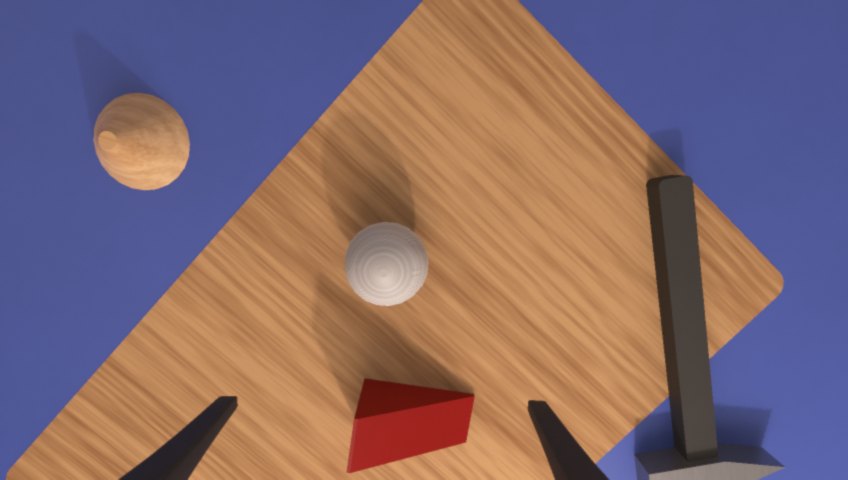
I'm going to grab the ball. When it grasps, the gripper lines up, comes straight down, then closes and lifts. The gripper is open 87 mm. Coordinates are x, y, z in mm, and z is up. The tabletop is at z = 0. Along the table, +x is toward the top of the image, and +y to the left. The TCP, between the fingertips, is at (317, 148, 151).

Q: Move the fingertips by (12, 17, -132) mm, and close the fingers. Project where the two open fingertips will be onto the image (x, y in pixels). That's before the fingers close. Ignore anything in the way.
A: (293, 265) and (447, 268)

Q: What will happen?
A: It's held firmly, and lifts cleanly.

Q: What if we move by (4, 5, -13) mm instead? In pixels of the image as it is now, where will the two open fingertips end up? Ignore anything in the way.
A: (237, 370) and (504, 373)

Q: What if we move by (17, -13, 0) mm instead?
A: (279, 348) and (575, 352)

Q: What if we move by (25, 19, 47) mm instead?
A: (40, 400) and (486, 406)

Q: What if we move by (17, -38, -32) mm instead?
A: (375, 312) and (616, 315)

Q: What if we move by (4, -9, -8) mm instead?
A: (274, 376) and (550, 380)

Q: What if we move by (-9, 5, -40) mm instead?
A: (264, 372) and (490, 375)

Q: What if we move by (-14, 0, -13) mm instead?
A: (254, 422) and (517, 425)

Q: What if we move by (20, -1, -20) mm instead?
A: (260, 316) and (521, 320)
